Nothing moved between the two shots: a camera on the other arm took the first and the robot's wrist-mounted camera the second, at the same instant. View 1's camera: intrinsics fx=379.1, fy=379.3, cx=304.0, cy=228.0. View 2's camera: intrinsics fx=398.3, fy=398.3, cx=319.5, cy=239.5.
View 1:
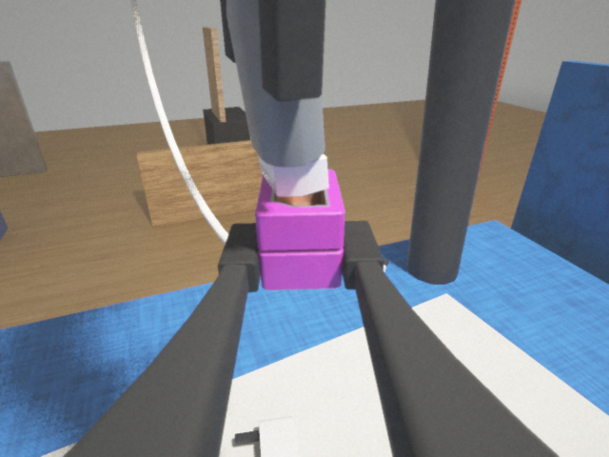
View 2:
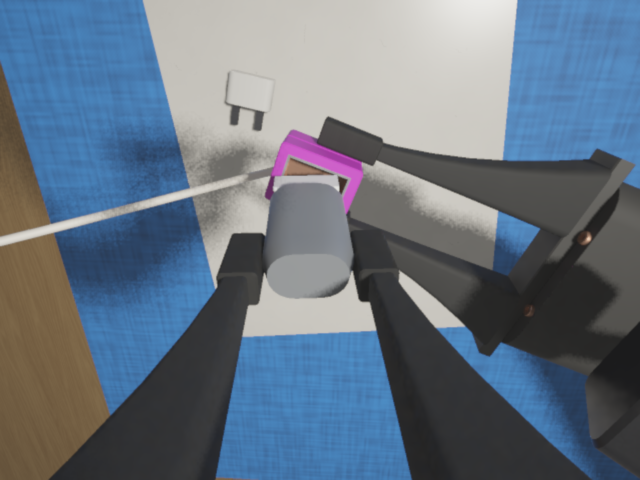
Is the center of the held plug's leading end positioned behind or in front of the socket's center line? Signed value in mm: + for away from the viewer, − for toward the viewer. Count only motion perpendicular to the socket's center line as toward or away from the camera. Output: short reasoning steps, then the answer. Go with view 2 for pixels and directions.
View 2: tip at [306, 192], socket at [312, 185]
View 1: tip at [291, 177], socket at [299, 189]
Let g be the gap along the axis, d the offset away from view 2's camera, and s the offset to the right in view 2
s ≈ -1.4 mm
In view 2 it looks 2.8 mm out along the axis: 0.33 g + 0.94 d + 0.01 s = 2.8
In view 1 it looks 3.0 mm out along the axis: 0.92 g - 0.04 d - 0.39 s = 3.0
Solving: g = 2.8 mm, d = 2.0 mm
Answer: 2.0
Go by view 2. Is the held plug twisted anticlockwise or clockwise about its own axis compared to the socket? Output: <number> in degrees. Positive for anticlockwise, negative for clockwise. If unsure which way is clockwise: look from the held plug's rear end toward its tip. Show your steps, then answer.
Across its tip, its midline runs from [276, 193] to [336, 192]
Matched to the socket, that would run from [277, 183] to [334, 201]
So it's rolled about 20° anticlockwise
Answer: 20
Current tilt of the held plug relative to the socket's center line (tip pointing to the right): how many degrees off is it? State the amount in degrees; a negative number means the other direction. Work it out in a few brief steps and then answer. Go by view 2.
Tip at [306, 192]
30 mm back along its center line: [307, 241]
If it were straight, that would be at [295, 229]
The difference has a component of 14.6 px to the right
At about 3.64 px/mm, that's 14.6 / 3.64 = 4.0 mm
Its rear end leans asin(4.0 / 30) = 8° that way, so its tip points to the left
Answer: -8
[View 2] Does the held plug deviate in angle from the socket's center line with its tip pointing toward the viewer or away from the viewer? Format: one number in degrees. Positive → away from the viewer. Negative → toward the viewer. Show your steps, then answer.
Tip at [306, 192]
30 mm back along its center line: [307, 241]
If it were straight, that would be at [295, 229]
The difference has a component of 9.3 px away from the viewer
At about 3.26 px/mm, that's 9.3 / 3.26 = 2.9 mm
Its rear end leans asin(2.9 / 30) = 6° that way, so its tip points toward the viewer
Answer: -6
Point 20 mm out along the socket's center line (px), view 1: [297, 113]
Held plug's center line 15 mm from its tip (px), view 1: [284, 124]
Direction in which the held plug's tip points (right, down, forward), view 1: [0.09, 0.79, 0.61]
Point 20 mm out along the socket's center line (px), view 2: [307, 207]
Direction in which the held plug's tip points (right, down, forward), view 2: [-0.04, -0.55, 0.83]
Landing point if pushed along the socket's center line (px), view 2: [307, 190]
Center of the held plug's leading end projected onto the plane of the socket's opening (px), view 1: [291, 187]
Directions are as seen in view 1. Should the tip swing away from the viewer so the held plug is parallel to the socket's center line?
No
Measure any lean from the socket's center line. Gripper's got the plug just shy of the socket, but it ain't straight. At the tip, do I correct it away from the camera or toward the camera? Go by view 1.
Toward
